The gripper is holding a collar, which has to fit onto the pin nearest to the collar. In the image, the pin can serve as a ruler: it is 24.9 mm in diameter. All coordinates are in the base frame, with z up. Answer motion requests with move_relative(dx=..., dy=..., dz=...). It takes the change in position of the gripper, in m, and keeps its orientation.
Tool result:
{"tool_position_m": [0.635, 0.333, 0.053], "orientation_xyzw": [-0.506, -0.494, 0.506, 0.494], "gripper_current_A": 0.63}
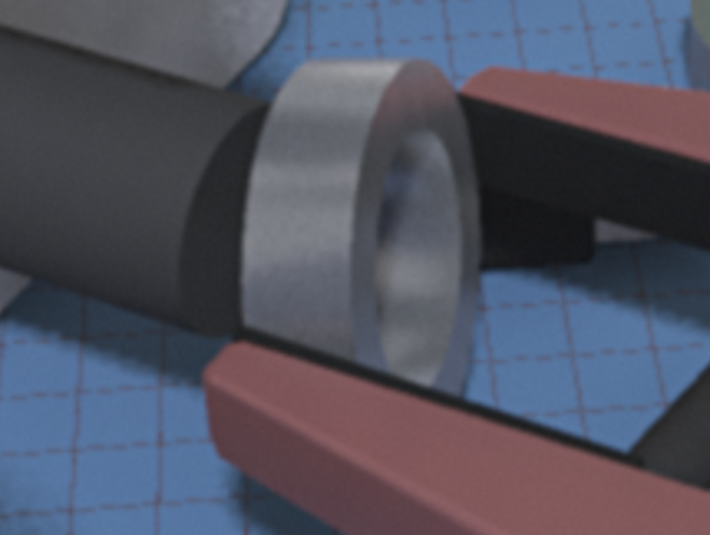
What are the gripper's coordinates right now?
[0.635, 0.333, 0.053]
